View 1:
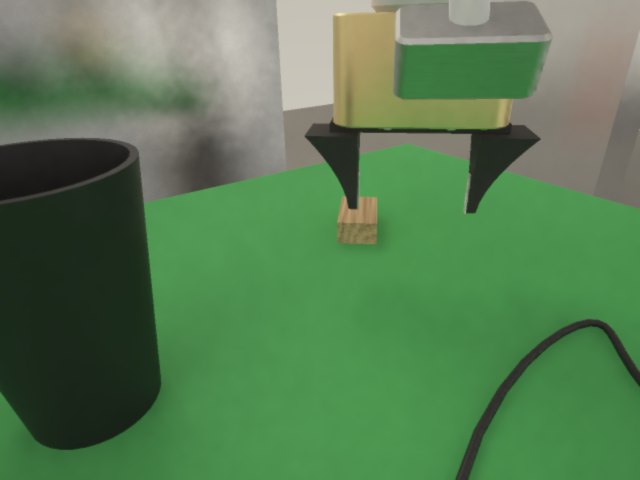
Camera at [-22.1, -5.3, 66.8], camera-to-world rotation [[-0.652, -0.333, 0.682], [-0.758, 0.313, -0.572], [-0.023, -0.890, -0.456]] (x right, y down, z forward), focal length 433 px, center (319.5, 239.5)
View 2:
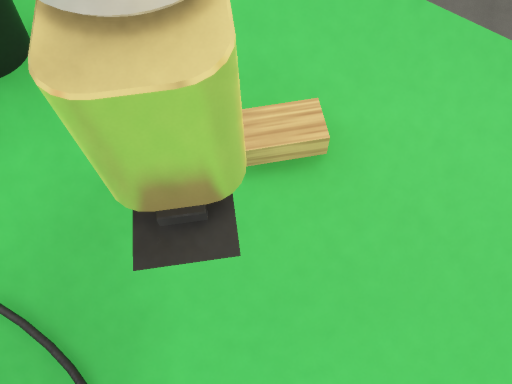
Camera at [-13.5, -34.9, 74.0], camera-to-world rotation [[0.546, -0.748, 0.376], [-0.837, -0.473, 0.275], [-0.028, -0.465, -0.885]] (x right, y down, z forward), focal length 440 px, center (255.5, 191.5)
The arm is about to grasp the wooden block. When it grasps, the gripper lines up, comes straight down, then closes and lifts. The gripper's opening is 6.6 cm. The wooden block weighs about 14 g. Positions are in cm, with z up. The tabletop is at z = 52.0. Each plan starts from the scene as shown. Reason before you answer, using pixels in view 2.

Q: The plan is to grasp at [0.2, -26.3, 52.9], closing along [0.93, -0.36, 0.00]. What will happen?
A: Open fingertips: [223, 143] and [313, 89]
Their height above the table: 0.9 cm
Way in: clear.
The fingers overlap it by 0.8 cm from their tips.
They meet a corner or a slope.
That's too steep for friction to hold.
Answer: It slips out as the fingers close.

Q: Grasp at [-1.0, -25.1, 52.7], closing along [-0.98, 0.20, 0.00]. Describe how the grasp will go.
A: Open fingertips: [200, 156] and [279, 90]
Their height above the table: 0.7 cm
Way in: clear.
The fingers overlap it by 0.9 cm from their tips.
They meet a corner or a slope.
That's too steep for friction to hold.
Answer: It slips out as the fingers close.

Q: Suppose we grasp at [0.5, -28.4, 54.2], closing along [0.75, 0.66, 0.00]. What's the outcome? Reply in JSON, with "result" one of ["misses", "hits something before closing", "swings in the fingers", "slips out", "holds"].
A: Open fingertips: [295, 69] and [317, 164]
Their height above the table: 2.2 cm
Way in: clear.
Between the pads: nothing. They close 0.5 cm short of it.
Answer: {"result": "misses"}

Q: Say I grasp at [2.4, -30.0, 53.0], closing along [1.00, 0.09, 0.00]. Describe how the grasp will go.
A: Open fingertips: [320, 159] and [364, 78]
Their height above the table: 1.0 cm
Way in: clear.
The fingers overlap it by 0.7 cm from their tips.
They only catch its edge, so the first finger pushes it aside.
Answer: A finger catches its edge, and pushes it aside.

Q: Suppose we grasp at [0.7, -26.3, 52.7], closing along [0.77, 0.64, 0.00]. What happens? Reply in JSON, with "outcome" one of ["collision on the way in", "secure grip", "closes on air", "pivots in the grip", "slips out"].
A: Open fingertips: [266, 71] and [281, 158]
Their height above the table: 0.7 cm
Way in: clear.
The fingers overlap it by 0.9 cm from their tips.
Width at the pads: 2.8 cm
Once gripped, the pads press on it head-on.
Weight: about 14 g
Center of mass: [279, 132], 0.2 cm horizontally from the middle of where it's gripped
The pads can hold that.
Answer: {"outcome": "secure grip"}

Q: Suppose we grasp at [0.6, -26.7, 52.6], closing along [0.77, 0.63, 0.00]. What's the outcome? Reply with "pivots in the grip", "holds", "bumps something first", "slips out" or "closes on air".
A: Open fingertips: [272, 76] and [287, 165]
Their height above the table: 0.6 cm
Way in: clear.
The fingers overlap it by 1.1 cm from their tips.
Width at the pads: 2.8 cm
Once gripped, the pads press on it head-on.
Weight: about 14 g
Center of mass: [279, 132], 0.2 cm horizontally from the middle of where it's gripped
The pads can hold that.
Answer: holds
